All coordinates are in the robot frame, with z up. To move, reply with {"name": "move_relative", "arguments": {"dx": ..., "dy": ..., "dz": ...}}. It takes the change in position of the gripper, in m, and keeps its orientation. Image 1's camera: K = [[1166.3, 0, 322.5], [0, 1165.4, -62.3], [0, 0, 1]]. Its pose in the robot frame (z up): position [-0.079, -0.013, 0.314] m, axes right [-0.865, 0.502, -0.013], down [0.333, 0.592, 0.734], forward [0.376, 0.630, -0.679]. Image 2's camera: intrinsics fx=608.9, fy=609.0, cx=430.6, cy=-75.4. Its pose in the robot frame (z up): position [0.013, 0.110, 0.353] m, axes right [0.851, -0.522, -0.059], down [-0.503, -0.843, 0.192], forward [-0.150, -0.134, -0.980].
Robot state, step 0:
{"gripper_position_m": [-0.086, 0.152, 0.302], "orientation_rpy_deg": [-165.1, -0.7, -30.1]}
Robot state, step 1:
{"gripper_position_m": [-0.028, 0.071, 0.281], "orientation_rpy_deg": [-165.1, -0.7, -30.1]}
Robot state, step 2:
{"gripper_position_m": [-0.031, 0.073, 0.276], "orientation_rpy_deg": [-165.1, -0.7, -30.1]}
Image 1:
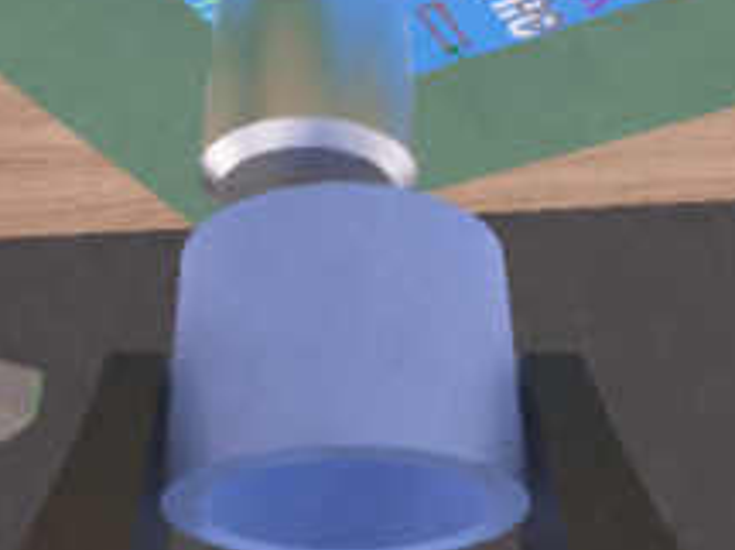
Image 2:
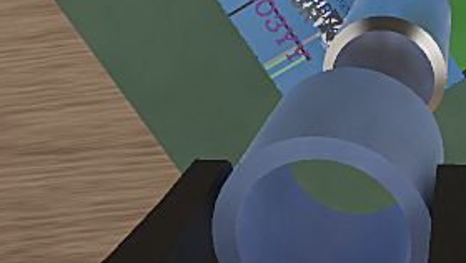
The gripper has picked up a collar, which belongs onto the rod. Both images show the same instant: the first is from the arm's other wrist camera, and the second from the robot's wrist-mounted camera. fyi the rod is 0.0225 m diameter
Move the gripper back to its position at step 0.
{"name": "move_relative", "arguments": {"dx": -0.055, "dy": 0.079, "dz": 0.026}}

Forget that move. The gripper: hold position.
{"name": "move_relative", "arguments": {"dx": 0.000, "dy": 0.000, "dz": 0.000}}
